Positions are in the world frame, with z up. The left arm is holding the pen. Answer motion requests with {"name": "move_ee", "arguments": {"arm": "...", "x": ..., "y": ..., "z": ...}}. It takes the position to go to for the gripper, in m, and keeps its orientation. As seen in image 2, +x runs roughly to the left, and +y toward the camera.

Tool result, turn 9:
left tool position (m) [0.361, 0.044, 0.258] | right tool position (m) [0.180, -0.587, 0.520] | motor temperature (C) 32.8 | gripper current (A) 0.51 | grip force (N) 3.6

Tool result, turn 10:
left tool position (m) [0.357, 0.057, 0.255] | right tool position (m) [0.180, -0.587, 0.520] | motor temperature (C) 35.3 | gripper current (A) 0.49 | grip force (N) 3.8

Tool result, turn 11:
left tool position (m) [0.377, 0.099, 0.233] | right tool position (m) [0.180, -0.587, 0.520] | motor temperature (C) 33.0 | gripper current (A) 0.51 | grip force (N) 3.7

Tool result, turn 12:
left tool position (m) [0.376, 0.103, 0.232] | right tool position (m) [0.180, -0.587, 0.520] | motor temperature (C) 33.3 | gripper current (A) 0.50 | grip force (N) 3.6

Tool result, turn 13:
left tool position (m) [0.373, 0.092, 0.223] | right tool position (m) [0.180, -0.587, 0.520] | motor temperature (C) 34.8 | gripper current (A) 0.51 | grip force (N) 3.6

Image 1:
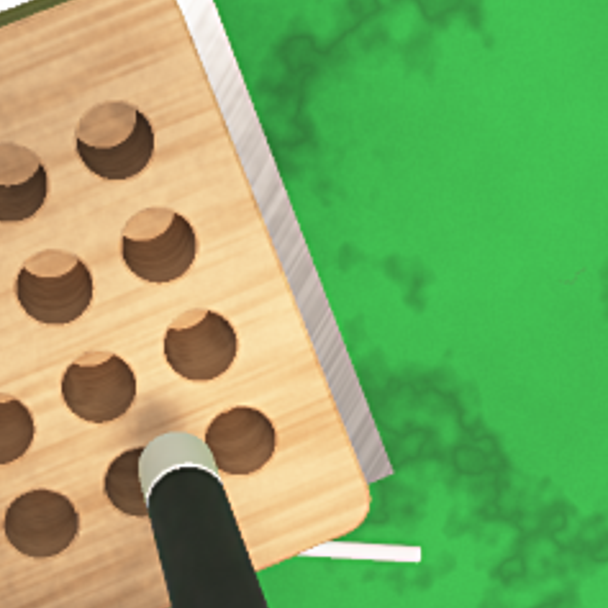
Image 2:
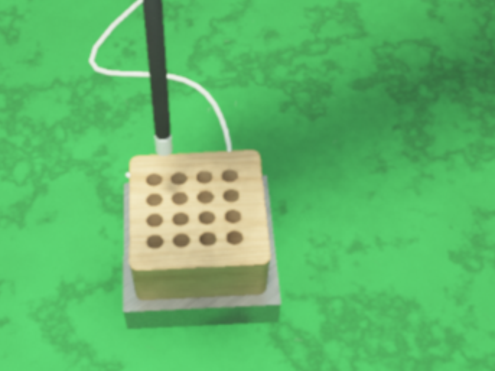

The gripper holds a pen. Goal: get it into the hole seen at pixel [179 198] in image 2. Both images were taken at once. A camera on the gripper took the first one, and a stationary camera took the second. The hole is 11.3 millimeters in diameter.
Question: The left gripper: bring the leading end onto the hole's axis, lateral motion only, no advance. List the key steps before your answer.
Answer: Now at [0.373, 0.092, 0.223]
Move by [-0.007, 0.002, 0.000]
x: 0.373 - 0.007 = 0.366
y: 0.092 + 0.002 = 0.094
z: 0.223 + 0.000 = 0.223
Answer: {"name": "move_ee", "arguments": {"arm": "left", "x": 0.366, "y": 0.094, "z": 0.223}}

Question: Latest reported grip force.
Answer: 3.6 N

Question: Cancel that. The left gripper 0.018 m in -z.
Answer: {"name": "move_ee", "arguments": {"arm": "left", "x": 0.373, "y": 0.092, "z": 0.205}}
